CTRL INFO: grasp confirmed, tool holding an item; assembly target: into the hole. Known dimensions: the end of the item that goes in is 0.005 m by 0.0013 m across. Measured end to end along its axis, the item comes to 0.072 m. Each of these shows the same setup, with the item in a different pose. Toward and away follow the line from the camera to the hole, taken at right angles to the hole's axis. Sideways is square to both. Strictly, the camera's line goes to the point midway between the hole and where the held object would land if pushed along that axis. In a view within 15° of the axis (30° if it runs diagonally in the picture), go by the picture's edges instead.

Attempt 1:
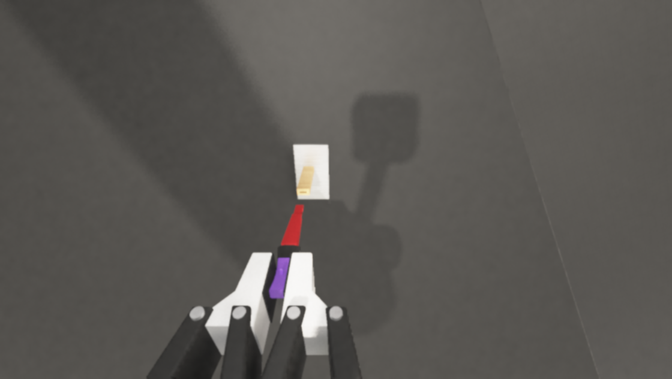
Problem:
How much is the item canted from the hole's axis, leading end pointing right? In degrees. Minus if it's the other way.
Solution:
0
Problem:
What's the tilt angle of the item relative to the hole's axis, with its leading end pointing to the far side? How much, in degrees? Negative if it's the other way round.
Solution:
0

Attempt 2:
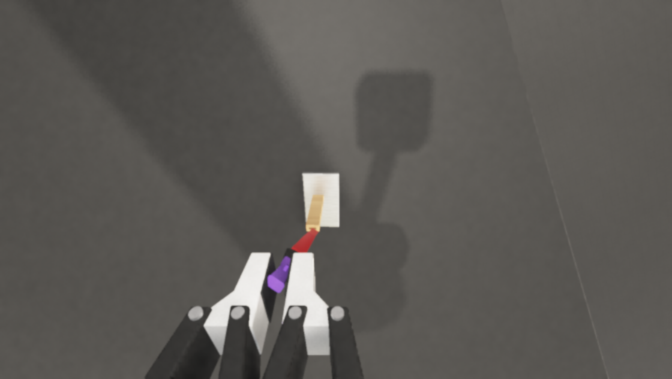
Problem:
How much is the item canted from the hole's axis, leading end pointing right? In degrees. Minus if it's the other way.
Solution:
10
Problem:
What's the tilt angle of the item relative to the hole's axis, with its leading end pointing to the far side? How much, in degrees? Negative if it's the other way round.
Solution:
17

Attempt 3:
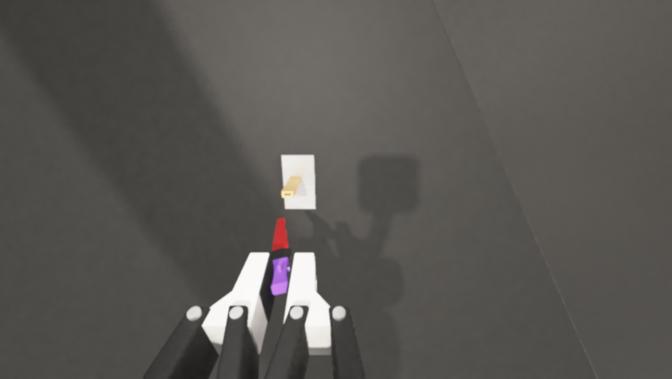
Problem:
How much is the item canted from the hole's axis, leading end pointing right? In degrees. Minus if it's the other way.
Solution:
-10
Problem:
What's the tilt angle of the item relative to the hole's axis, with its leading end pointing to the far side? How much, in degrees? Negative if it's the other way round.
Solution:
6

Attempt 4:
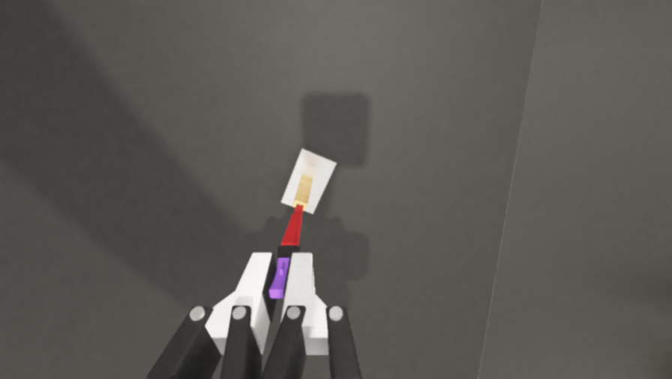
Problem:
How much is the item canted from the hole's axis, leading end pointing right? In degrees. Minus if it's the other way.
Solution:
0
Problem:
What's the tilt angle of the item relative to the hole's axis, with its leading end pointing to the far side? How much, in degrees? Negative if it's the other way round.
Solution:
0

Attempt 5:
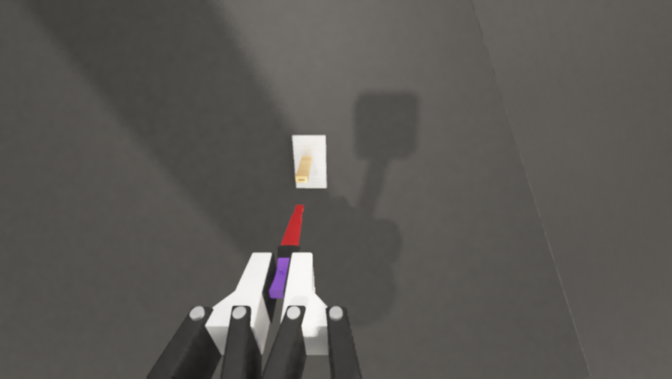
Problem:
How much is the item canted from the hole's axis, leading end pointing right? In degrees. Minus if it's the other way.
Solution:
0
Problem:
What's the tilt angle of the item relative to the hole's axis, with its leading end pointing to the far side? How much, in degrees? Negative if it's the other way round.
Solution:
1

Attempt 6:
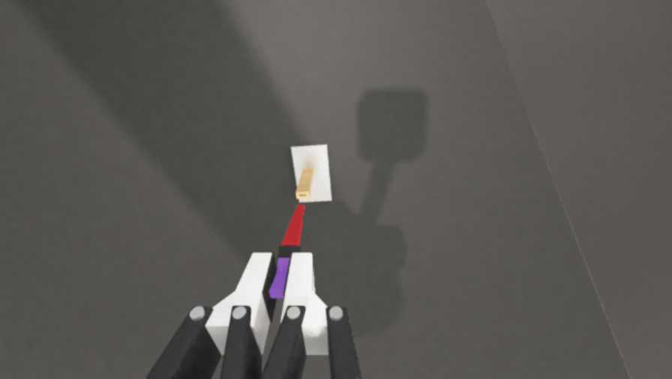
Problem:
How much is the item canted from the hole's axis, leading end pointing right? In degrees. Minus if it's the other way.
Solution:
1
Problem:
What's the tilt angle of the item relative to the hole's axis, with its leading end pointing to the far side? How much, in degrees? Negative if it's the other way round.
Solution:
0

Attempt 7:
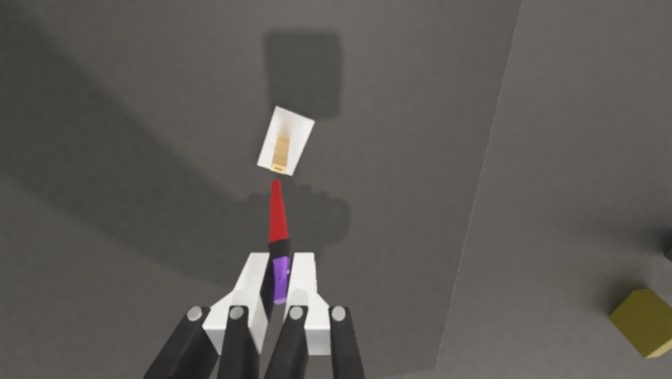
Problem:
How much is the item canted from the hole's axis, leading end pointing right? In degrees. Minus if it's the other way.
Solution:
-9
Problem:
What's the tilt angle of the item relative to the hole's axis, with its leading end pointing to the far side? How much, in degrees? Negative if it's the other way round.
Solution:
-10

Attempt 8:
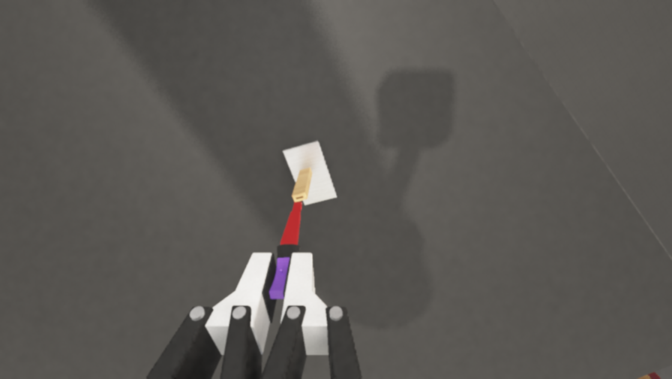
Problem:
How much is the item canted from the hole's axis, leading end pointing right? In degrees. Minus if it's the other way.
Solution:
-1
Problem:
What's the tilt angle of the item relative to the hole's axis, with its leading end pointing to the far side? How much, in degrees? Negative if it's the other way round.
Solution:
-2
